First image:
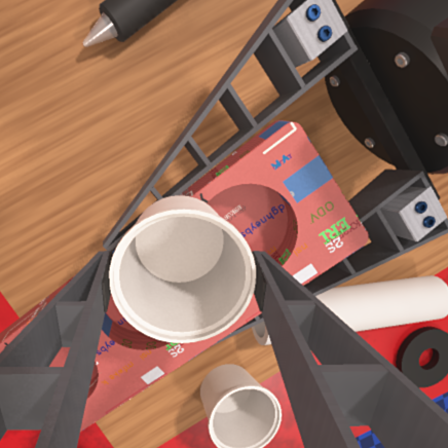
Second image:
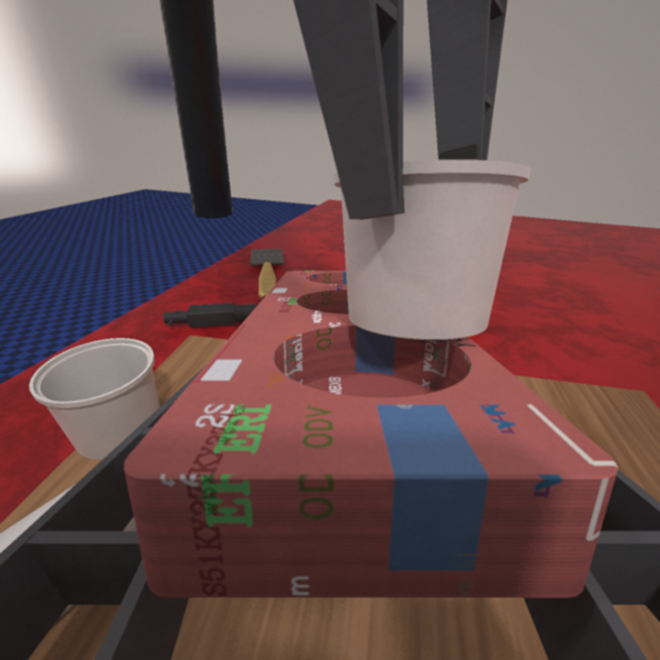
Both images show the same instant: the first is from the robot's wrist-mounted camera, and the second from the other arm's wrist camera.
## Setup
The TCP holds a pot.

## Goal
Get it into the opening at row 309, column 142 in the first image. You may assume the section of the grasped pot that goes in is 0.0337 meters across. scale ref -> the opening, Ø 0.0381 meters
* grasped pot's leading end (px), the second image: (415, 318)
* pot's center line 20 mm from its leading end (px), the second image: (421, 236)
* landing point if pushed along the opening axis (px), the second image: (414, 324)
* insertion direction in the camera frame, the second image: [0.00, 0.96, 0.29]
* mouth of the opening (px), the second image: (353, 300)
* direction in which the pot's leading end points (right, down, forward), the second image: [0.00, 0.96, 0.29]
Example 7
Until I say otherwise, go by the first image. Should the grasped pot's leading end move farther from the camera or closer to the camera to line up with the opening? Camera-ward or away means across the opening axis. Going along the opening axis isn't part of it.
farther
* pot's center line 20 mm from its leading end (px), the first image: (181, 262)
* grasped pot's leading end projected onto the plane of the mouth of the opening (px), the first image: (179, 240)
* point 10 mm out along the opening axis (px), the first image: (141, 322)
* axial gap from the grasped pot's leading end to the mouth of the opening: 1.6 mm
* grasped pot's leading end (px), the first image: (179, 241)
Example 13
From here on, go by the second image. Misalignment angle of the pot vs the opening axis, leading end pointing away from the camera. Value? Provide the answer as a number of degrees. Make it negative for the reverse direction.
0
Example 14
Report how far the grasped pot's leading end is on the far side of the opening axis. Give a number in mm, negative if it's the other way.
-26.4
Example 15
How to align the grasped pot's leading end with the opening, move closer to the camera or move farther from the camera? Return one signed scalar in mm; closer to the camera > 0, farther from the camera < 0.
-26.4
